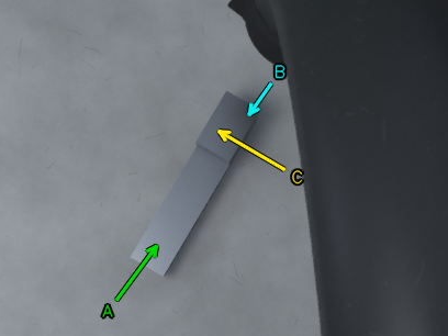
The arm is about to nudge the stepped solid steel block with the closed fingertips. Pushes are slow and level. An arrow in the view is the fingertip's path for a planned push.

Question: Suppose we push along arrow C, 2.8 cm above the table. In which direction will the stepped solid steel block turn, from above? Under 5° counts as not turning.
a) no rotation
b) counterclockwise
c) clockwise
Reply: b
